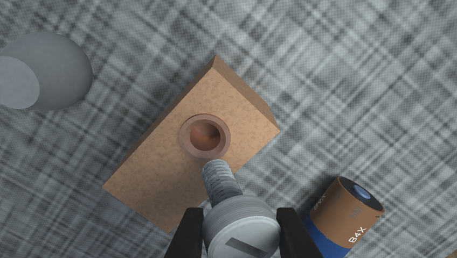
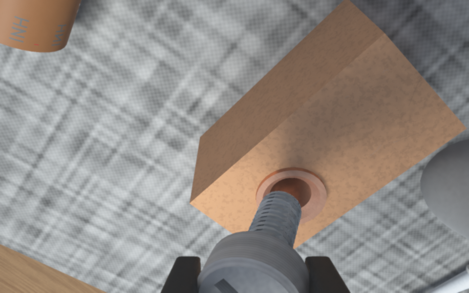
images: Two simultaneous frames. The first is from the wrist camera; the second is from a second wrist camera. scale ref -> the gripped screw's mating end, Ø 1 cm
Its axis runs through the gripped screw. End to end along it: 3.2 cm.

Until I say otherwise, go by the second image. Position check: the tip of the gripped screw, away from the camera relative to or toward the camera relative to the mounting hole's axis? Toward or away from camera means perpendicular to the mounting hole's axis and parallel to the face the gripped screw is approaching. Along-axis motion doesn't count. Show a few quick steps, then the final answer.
The second image: leading end at [280, 208], mounting hole at [291, 199]
The first image: leading end at [215, 170], mounting hole at [204, 139]
Let g be the gap along the axis, d the offset away from the second image's camera, and s the offset to the right in the second image
s ≈ -2.9 mm
In the second image it looks 1.7 mm out along the axis: 0.63 g + 0.77 d + 0.02 s = 1.7
In the first image it looks 9.7 mm out along the axis: 0.4 g - 0.85 d + 0.34 s = 9.7
Solving: g = 11.5 mm, d = -7.1 mm
=> Toward
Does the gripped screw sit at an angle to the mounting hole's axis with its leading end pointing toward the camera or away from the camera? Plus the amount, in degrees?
Away, 11°
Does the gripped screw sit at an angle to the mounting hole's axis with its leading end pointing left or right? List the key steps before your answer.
Leading end at [280, 208]
20 mm back along its center line: [262, 262]
If it were straight, that would be at [290, 276]
The difference has a component of 25.5 px left
At about 5.21 px/mm, that's 25.5 / 5.21 = 4.9 mm
Its tail end leans asin(4.9 / 20) = 14° that way, so its leading end points right
=> Right
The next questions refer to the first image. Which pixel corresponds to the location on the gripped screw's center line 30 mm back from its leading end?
[244, 242]
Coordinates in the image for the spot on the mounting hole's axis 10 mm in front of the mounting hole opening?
[202, 151]
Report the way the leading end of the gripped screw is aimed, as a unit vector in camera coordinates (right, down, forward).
[-0.28, -0.47, 0.84]
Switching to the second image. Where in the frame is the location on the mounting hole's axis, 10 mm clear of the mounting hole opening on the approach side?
[295, 225]
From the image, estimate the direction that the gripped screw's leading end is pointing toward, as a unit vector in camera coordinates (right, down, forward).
[0.28, -0.39, 0.88]
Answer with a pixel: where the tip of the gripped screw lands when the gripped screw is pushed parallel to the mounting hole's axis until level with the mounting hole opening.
[276, 179]
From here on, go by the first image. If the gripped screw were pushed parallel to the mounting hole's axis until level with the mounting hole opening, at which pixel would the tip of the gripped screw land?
[216, 155]
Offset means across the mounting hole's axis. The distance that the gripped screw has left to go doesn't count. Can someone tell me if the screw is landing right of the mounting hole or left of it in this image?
It's landing right of it.
